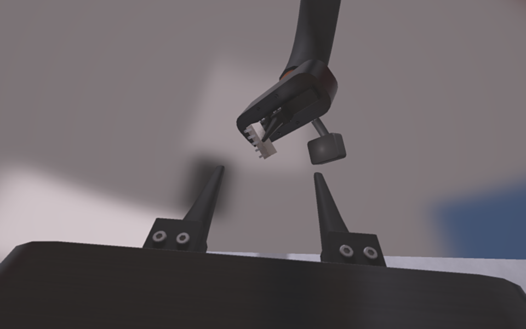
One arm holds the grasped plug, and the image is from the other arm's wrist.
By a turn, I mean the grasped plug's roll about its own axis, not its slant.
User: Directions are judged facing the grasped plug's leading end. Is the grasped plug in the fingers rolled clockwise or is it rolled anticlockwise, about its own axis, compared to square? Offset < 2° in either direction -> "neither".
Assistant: anticlockwise
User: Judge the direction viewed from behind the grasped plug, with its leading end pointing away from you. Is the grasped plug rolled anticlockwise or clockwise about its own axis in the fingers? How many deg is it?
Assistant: clockwise, 5°
